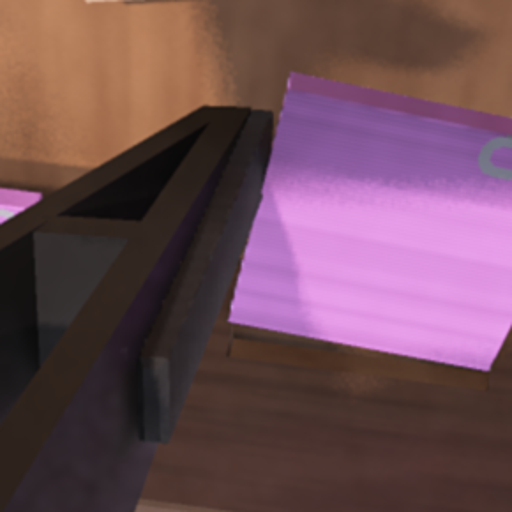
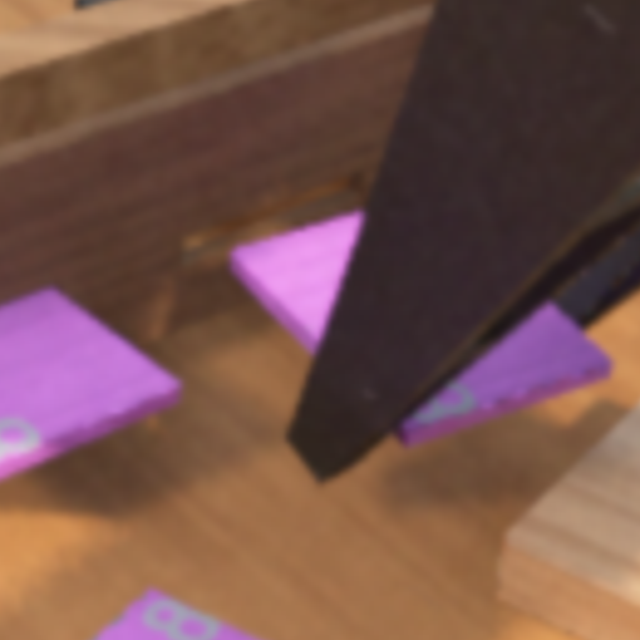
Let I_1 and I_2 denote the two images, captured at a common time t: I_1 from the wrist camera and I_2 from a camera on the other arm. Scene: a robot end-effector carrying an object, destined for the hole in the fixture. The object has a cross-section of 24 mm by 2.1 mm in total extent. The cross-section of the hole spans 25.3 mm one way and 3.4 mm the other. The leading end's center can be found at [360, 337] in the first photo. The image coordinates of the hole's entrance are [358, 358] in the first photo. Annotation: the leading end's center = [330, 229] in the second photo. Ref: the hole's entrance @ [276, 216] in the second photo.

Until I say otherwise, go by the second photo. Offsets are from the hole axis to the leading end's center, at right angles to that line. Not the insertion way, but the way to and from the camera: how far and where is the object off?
2.0 mm too close to the camera
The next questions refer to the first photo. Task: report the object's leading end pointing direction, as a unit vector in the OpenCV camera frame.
[-0.22, 0.66, 0.72]
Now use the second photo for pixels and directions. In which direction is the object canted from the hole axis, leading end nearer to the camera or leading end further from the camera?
further
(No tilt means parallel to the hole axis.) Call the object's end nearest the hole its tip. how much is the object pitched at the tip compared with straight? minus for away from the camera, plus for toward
-6°
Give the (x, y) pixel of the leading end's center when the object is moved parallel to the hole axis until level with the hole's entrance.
[276, 194]
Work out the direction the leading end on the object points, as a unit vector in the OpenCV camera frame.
[-0.52, -0.61, 0.60]
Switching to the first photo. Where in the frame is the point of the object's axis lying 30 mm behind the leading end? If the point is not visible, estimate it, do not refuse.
[438, 129]
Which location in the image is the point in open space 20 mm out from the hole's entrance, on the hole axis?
[365, 238]
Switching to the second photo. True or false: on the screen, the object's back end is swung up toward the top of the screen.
False
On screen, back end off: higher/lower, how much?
Lower, 8°
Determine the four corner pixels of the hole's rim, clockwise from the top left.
[184, 238], [365, 169], [362, 196], [182, 266]
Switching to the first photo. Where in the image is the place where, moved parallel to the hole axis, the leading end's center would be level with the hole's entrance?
[357, 384]
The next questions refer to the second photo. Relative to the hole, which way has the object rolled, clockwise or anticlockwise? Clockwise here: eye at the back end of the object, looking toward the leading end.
anticlockwise
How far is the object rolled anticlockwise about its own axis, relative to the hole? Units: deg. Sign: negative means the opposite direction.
+2
